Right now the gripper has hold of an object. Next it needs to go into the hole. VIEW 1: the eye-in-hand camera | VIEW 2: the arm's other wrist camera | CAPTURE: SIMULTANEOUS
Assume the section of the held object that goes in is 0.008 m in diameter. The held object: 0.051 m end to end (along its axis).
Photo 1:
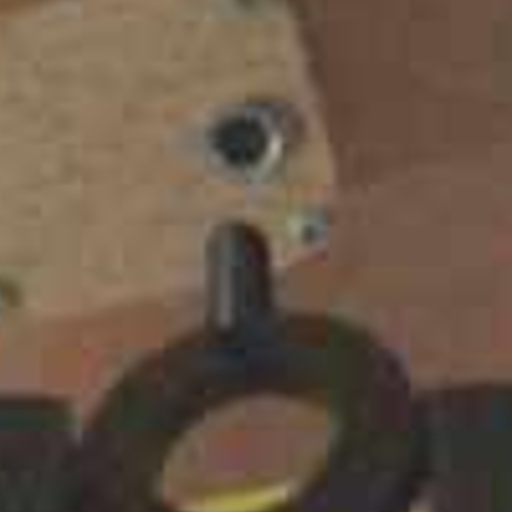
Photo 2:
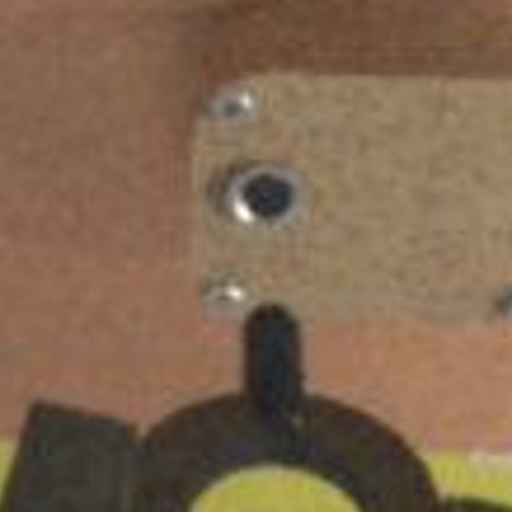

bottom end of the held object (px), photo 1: (238, 244)
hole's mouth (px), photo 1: (242, 144)
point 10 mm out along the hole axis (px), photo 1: (240, 177)
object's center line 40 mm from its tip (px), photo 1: (248, 506)
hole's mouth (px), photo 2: (266, 199)
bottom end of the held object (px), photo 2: (271, 325)
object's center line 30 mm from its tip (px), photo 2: (277, 493)
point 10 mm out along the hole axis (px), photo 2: (268, 242)
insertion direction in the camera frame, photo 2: [0.00, -0.49, 0.87]
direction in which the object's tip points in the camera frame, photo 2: [0.00, -0.38, 0.93]
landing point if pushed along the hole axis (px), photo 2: (267, 198)
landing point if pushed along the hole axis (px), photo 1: (241, 145)
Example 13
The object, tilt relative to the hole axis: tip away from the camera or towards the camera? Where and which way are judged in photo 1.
towards
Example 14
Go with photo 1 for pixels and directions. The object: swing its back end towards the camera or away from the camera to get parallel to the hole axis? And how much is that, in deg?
towards, 7°
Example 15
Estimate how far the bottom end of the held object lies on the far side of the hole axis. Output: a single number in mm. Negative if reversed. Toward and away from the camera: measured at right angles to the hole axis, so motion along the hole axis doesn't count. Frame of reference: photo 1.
0.1
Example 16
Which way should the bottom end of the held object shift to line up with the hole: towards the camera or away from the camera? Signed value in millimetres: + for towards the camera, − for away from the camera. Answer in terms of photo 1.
0.1
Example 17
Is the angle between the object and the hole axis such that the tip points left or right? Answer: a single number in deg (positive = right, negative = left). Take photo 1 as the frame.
-3
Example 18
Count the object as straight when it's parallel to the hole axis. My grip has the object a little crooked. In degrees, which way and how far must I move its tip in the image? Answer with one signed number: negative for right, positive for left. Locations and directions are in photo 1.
-3°
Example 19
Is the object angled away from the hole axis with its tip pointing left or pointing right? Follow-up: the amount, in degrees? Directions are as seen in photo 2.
0°
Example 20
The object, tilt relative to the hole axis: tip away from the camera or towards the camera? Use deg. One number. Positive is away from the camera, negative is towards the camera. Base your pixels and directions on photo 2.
7
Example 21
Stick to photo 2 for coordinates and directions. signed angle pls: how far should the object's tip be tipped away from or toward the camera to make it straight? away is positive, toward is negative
-7°
